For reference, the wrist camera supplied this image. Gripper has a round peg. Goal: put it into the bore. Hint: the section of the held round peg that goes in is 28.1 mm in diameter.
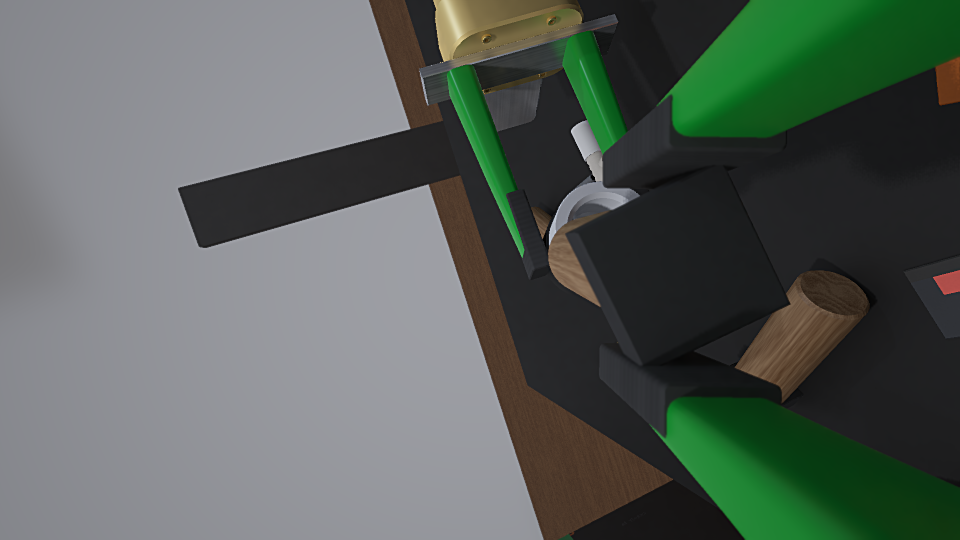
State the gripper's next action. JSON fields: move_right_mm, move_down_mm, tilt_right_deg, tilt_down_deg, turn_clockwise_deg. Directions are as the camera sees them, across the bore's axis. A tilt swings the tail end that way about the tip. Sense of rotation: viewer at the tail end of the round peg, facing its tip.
{"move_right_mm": 13.3, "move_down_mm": -16.5, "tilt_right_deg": 1, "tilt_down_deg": -18, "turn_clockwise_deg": 0}
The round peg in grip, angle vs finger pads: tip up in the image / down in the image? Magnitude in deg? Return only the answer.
Up, 3 degrees
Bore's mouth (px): (606, 228)
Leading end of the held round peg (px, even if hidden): (584, 255)
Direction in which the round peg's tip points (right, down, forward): [0.03, -0.05, 1.00]
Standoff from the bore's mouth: 1.68 cm
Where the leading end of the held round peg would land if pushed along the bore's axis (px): (576, 266)
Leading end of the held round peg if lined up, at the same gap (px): (617, 213)
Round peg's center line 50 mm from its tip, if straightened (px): (623, 204)
